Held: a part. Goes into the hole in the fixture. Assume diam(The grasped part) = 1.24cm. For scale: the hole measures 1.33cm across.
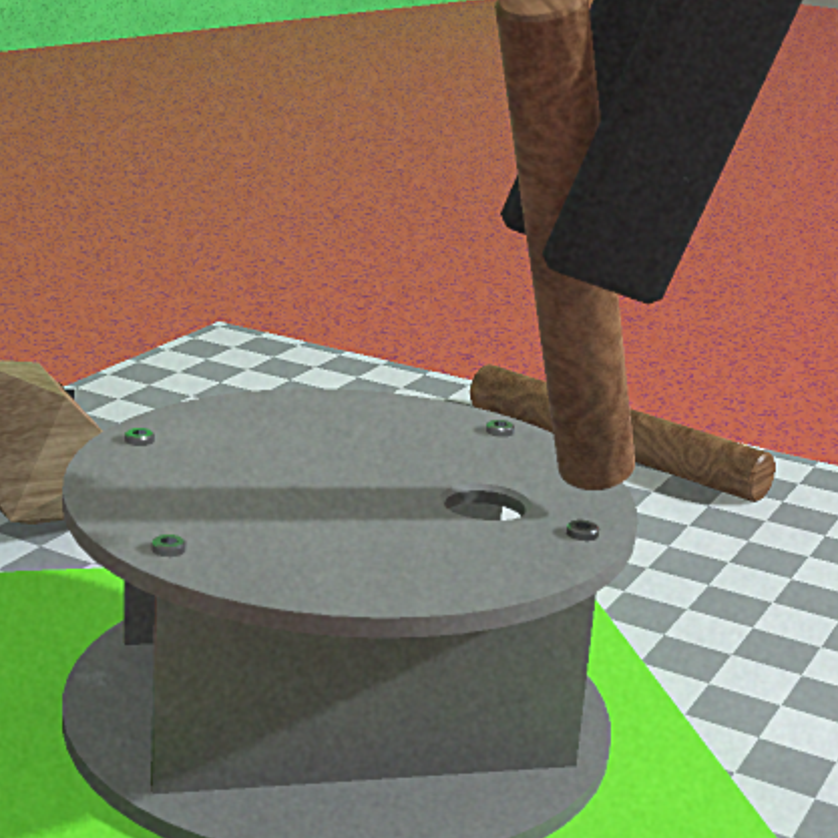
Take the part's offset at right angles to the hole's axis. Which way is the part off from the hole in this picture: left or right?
right
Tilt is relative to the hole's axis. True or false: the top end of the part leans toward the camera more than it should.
True
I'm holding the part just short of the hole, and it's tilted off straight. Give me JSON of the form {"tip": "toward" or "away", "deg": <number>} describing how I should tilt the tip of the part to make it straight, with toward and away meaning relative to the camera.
{"tip": "toward", "deg": 19.8}
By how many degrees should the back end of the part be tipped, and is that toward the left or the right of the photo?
10.5°, toward the right.
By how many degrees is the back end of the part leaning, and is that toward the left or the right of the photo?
10.5°, toward the left.
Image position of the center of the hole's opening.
(485, 501)
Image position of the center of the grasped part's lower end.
(596, 468)
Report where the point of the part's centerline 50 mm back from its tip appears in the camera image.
(565, 208)
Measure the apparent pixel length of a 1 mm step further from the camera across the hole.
2.4
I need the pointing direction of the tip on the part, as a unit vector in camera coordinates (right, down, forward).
[0.19, 0.79, 0.59]
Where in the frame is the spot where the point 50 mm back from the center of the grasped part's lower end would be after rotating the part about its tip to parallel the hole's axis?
(630, 164)
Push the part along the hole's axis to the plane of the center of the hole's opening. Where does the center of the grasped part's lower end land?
(592, 507)
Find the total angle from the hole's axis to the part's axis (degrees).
22.3 degrees
